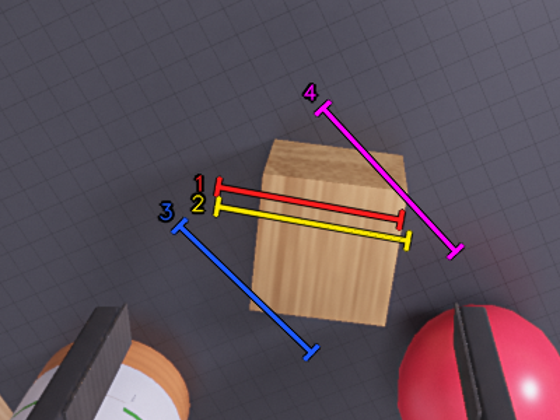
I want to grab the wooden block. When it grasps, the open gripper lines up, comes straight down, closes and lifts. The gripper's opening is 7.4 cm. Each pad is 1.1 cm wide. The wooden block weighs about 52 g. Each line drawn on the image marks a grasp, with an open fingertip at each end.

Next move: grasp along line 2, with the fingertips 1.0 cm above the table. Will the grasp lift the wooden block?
Yes
